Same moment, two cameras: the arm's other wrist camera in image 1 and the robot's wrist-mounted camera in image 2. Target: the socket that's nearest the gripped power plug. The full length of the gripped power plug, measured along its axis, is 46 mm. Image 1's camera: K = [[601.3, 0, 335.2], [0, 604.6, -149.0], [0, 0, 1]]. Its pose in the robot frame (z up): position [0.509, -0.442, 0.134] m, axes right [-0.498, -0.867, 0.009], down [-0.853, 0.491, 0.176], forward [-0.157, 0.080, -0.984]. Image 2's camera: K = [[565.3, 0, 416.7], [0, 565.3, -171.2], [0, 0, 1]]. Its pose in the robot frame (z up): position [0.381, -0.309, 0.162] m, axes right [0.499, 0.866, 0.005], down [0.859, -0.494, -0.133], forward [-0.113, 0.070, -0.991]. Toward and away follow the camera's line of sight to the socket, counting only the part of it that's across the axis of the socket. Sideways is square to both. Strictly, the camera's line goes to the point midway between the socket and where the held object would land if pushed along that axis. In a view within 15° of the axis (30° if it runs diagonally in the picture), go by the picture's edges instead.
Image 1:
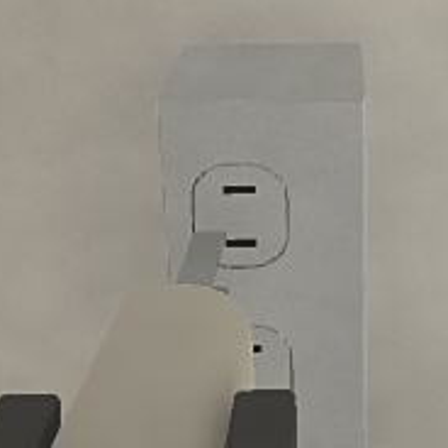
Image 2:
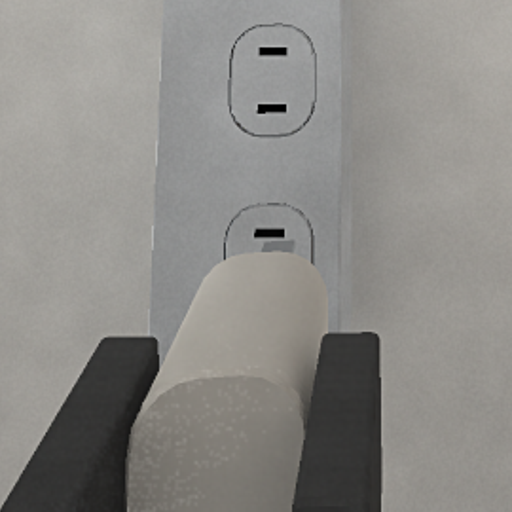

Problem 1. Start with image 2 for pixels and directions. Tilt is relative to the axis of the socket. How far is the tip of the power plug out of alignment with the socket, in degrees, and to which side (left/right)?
3 degrees, left

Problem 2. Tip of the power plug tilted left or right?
Left

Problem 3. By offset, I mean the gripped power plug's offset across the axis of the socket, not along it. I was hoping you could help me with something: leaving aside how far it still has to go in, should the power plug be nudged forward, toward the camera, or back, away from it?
back

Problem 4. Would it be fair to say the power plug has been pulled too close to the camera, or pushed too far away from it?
pulled

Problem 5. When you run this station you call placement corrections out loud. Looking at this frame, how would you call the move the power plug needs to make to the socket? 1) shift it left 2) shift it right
1

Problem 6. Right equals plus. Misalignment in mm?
3.1 mm

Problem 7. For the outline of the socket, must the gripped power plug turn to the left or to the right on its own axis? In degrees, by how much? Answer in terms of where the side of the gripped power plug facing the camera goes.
0°

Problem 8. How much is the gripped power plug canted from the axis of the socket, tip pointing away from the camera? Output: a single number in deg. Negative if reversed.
2

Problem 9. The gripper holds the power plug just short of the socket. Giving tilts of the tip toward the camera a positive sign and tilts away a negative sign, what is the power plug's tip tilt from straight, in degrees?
-2°
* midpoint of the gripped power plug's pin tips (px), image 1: (212, 260)
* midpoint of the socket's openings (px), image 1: (240, 216)
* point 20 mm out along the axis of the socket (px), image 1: (223, 303)
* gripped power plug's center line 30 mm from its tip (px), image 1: (160, 435)
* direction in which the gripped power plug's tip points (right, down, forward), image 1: [0.05, -0.19, 0.98]
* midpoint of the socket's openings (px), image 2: (268, 263)
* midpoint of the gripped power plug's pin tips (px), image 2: (279, 276)
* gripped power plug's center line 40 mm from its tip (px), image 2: (229, 457)
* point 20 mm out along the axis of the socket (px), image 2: (241, 330)
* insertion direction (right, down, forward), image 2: [0.00, 0.13, 0.99]
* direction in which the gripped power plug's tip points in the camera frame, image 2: [-0.07, 0.15, 0.99]
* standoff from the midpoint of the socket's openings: 8.5 mm
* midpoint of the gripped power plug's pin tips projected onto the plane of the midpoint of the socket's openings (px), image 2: (288, 252)
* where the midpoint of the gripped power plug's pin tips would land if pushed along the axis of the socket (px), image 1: (220, 226)

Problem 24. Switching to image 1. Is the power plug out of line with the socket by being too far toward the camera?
No

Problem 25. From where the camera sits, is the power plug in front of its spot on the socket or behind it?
behind
